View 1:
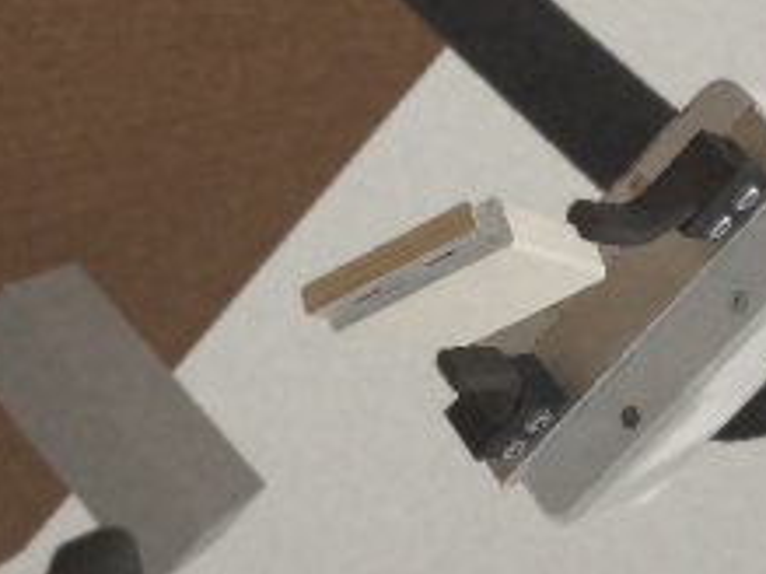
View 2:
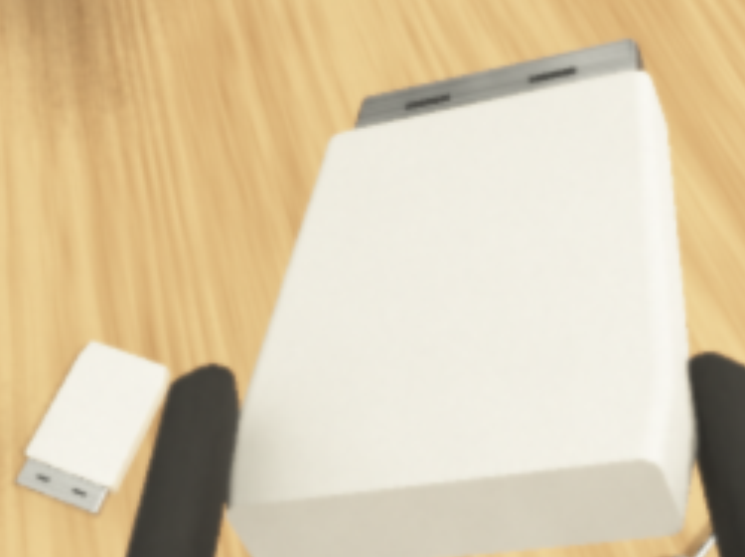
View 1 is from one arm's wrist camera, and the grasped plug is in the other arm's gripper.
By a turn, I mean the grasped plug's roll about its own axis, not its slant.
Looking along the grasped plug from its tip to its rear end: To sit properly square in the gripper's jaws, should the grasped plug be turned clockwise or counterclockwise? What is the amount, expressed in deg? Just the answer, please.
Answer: 18 deg counterclockwise
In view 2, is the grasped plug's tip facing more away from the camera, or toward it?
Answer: away
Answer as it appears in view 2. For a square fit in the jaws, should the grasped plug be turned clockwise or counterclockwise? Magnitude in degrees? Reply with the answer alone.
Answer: 18 deg clockwise
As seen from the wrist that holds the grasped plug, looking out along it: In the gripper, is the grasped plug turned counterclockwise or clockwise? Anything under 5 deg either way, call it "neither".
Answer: counterclockwise
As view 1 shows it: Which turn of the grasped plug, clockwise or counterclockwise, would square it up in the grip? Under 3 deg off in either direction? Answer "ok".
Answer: counterclockwise
